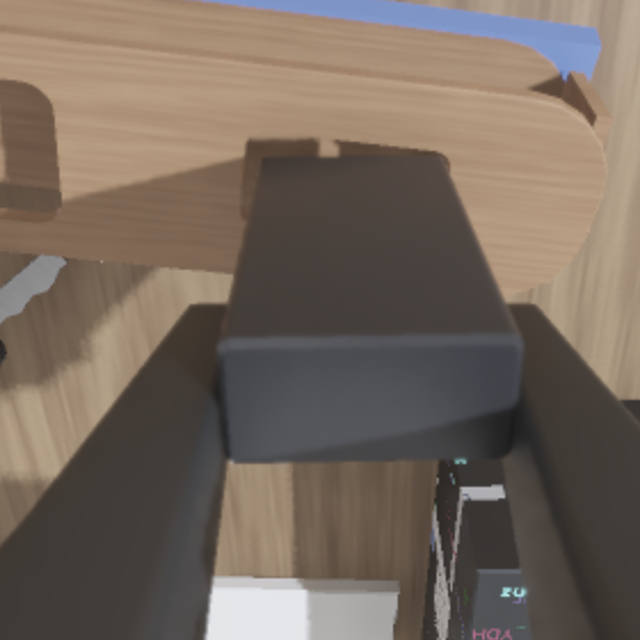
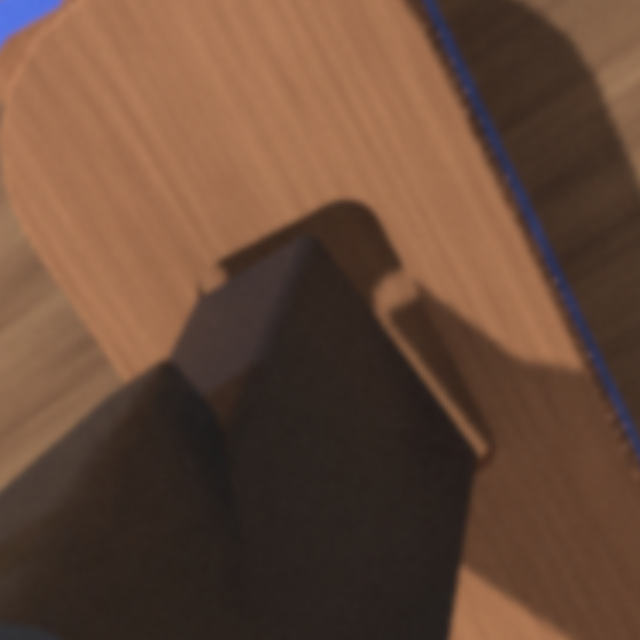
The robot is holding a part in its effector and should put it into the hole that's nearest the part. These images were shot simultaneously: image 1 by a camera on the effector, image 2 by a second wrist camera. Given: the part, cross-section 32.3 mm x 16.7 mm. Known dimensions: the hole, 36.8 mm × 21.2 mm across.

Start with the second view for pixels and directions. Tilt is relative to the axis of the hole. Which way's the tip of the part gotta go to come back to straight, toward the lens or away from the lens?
Away
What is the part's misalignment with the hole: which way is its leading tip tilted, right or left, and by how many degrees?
Right, 10.3 degrees
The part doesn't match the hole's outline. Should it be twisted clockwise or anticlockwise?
clockwise
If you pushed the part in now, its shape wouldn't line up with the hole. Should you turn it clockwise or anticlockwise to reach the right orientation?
Turn it clockwise.
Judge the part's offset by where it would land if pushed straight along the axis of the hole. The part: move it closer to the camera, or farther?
Farther
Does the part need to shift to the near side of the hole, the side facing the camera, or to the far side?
far
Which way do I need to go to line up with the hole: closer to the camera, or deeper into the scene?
Deeper into the scene.
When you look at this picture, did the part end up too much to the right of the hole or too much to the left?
left
